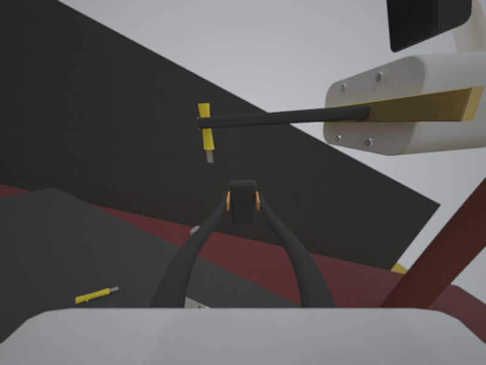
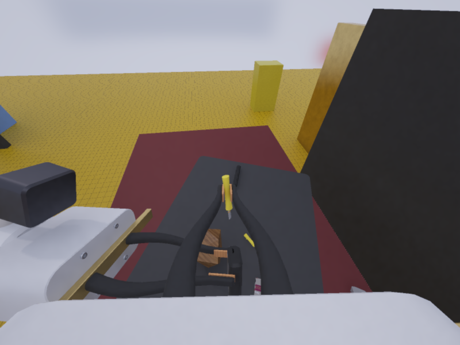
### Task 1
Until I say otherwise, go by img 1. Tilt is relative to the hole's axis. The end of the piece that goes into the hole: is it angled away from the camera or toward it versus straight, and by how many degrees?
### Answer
Away from the camera, 5.3°

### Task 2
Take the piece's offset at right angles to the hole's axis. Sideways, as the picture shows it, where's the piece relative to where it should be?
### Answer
Too far left

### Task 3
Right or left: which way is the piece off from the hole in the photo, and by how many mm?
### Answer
Left, 21.1 mm

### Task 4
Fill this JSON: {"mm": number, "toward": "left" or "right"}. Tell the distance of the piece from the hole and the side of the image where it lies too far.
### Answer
{"mm": 21.1, "toward": "left"}

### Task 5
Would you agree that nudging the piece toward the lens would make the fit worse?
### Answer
Yes

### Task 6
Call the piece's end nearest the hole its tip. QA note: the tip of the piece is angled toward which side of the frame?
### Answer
Right

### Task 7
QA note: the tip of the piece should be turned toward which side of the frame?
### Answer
Left

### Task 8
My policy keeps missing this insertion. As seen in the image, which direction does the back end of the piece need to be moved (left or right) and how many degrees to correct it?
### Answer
Right, 3.0 degrees
